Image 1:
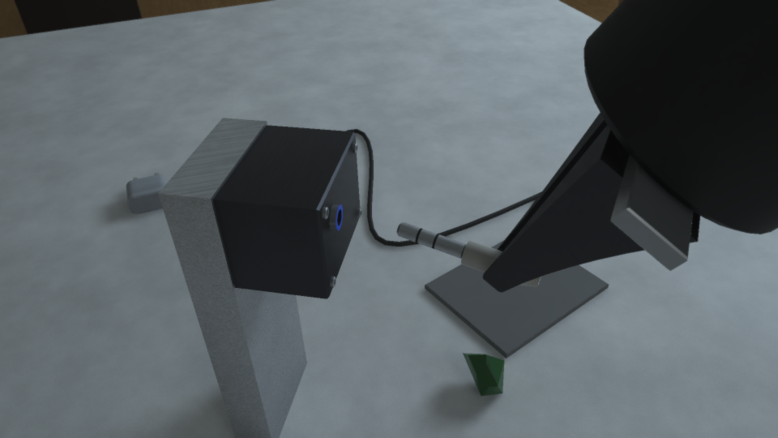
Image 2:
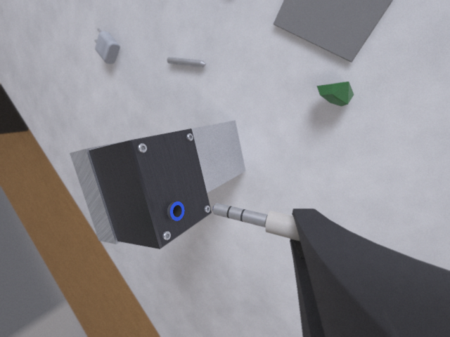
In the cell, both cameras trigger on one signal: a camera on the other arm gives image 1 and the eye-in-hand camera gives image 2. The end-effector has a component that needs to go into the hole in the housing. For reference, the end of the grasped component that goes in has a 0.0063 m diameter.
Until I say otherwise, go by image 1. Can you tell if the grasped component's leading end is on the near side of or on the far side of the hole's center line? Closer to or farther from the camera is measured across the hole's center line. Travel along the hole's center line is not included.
Far side

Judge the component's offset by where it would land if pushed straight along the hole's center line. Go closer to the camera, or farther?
Closer.

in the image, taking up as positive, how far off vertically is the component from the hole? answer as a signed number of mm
-2 mm

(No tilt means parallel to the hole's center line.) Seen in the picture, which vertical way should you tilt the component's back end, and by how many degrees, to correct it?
Up, 13°

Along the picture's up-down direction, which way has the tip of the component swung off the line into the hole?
Upward

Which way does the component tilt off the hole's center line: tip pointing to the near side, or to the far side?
Far side

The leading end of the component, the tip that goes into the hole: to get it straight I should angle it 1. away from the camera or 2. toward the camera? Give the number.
2
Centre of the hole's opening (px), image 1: (339, 217)
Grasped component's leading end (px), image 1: (399, 228)
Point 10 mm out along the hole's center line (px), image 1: (362, 219)
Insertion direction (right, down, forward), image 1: [-0.98, -0.10, 0.17]
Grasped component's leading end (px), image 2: (214, 208)
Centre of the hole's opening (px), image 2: (177, 211)
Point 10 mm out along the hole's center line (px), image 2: (189, 211)
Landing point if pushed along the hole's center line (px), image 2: (181, 207)
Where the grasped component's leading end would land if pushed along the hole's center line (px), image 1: (340, 222)

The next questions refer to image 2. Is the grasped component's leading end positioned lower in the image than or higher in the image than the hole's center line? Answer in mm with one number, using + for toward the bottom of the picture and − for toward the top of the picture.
-2

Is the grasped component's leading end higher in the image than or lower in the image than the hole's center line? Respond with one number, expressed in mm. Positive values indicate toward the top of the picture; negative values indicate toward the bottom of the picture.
2
